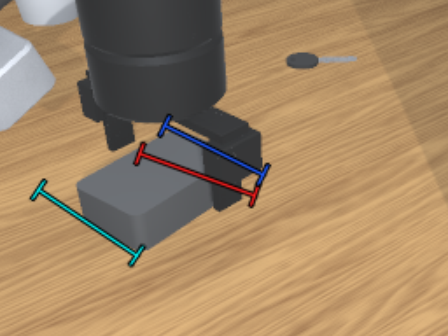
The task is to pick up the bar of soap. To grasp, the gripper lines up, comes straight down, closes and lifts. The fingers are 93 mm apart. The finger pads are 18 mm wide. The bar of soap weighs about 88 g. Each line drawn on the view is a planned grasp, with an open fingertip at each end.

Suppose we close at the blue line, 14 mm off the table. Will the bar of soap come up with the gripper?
No.
